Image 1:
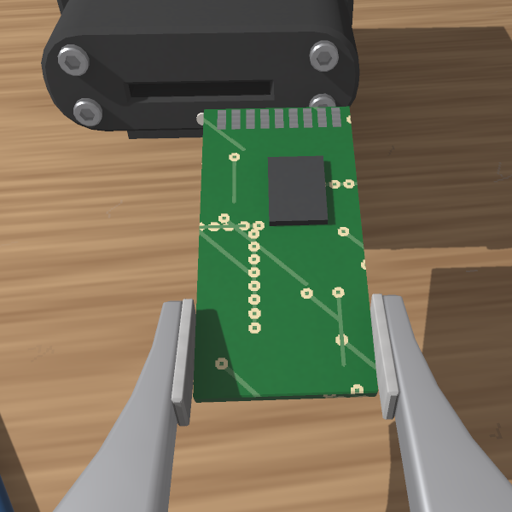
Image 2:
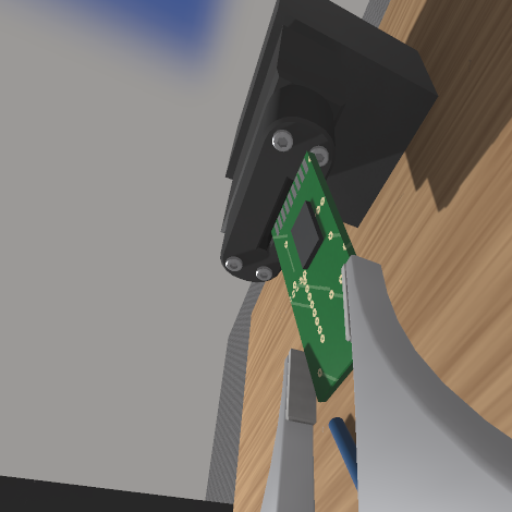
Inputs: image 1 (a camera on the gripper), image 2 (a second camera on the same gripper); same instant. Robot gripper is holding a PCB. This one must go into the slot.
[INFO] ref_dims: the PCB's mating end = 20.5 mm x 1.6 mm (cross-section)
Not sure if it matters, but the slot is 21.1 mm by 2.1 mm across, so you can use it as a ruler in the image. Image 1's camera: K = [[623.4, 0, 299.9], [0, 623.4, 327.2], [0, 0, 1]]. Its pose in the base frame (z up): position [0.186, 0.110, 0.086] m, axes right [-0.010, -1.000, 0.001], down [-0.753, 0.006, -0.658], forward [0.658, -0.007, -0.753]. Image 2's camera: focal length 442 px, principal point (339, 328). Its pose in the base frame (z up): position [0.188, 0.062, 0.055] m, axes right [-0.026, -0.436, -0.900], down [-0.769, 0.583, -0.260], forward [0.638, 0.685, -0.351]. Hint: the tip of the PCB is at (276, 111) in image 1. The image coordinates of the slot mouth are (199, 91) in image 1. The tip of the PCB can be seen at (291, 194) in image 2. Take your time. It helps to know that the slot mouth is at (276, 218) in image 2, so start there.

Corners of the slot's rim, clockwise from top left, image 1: (127, 85), (269, 83), (270, 96), (130, 99)
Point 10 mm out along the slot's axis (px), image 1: (195, 127)
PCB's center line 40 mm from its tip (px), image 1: (285, 371)
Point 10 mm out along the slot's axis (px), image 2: (274, 244)
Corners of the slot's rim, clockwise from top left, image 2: (288, 179), (297, 183), (266, 251), (258, 249)
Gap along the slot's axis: 7 mm
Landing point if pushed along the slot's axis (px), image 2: (292, 176)
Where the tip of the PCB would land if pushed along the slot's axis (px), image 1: (276, 86)
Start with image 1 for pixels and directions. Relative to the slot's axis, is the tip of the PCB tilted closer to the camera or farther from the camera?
Closer
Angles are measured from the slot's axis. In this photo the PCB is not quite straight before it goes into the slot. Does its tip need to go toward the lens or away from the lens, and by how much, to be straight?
Away from the lens, 15°
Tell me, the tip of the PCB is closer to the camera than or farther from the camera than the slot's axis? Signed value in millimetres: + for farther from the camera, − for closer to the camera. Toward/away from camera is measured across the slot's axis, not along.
-2
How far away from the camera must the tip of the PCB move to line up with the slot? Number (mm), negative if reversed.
2
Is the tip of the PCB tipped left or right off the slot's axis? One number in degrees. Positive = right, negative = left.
-2
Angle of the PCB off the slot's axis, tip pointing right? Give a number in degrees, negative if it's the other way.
-2
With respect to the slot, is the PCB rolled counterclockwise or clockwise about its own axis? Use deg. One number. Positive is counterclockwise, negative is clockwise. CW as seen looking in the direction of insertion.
0
